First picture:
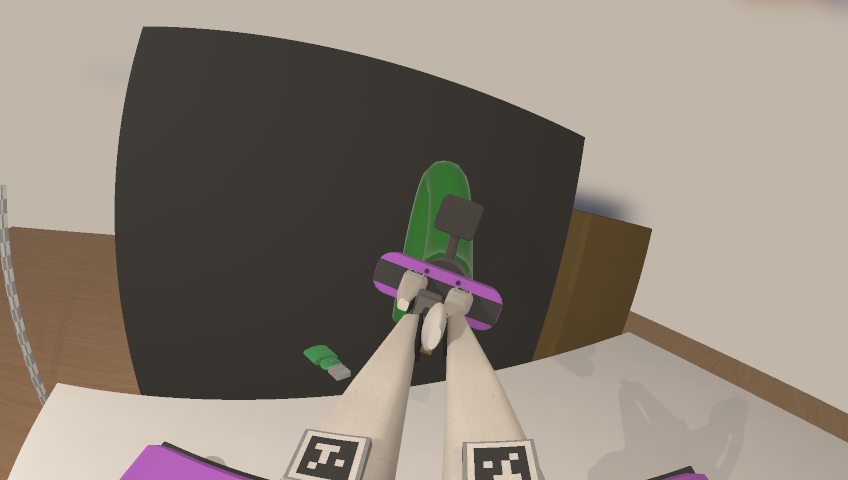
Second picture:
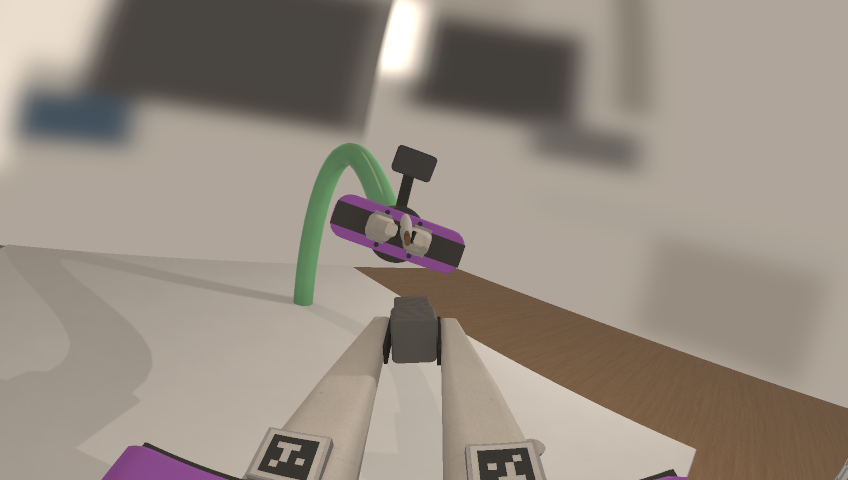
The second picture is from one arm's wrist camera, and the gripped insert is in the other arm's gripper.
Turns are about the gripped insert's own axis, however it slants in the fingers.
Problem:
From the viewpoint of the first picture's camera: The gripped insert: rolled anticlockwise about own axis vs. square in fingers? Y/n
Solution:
No
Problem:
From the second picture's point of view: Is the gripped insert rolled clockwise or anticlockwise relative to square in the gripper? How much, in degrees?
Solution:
Anticlockwise, 20 deg
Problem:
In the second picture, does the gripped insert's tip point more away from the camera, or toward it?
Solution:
Toward
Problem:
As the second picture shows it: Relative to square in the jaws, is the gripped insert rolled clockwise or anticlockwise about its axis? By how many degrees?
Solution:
Anticlockwise, 20 deg
